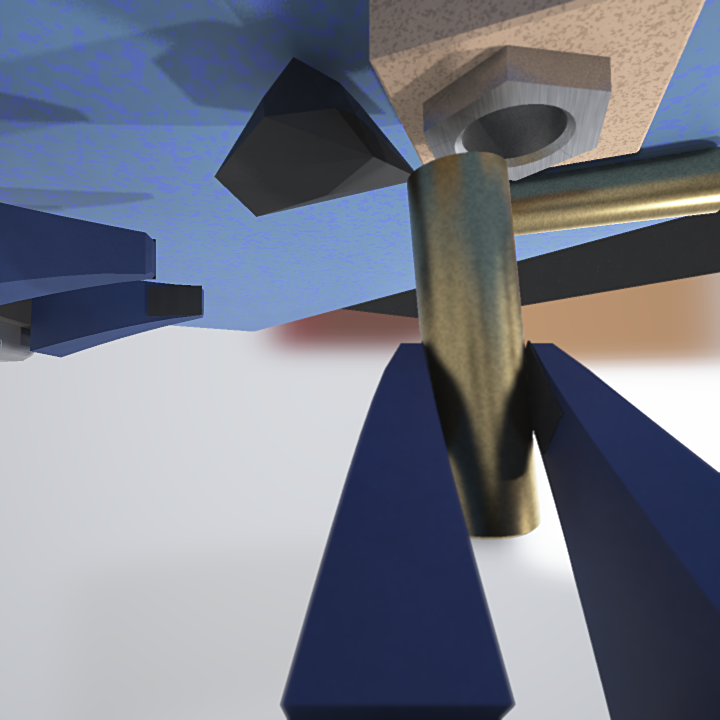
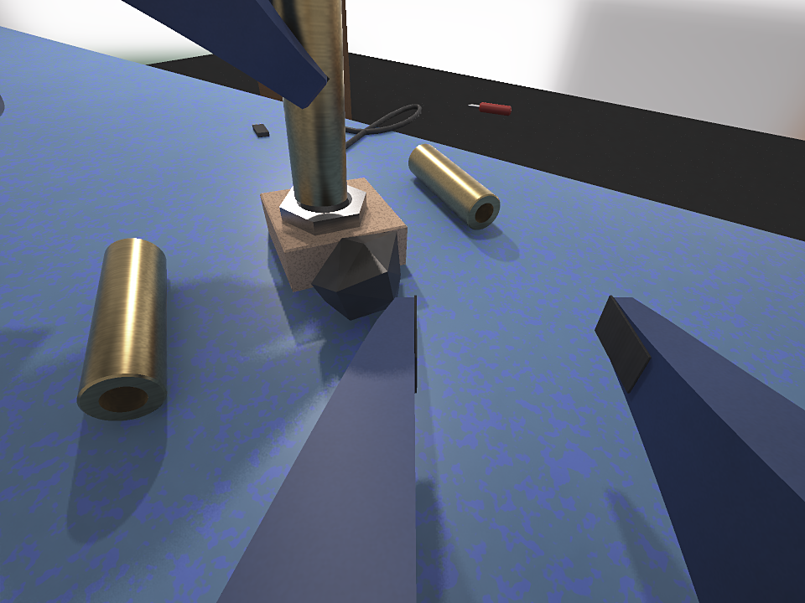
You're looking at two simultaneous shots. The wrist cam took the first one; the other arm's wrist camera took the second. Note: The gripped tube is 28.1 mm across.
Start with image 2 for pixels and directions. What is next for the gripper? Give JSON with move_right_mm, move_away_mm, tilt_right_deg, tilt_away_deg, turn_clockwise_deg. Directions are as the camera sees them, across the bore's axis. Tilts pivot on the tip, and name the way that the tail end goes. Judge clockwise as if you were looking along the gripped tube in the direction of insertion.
{"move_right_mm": 1.6, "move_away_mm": 16.1, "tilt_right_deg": -2, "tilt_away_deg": -5, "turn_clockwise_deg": 0}
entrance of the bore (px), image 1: [512, 140]
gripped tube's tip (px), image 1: [455, 176]
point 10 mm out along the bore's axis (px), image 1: [513, 174]
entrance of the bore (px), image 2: [324, 199]
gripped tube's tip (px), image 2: [321, 195]
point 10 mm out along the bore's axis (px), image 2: [322, 183]
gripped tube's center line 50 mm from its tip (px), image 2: [313, 91]
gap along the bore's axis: 10.3 mm
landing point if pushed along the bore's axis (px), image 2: [323, 213]
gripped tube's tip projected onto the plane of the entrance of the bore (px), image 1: [455, 141]
